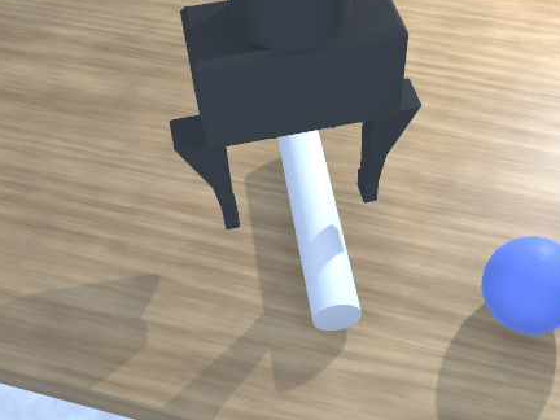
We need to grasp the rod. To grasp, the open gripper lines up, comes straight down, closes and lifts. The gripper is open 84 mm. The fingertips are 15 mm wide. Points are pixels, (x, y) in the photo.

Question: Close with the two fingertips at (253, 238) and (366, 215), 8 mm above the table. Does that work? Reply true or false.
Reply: true
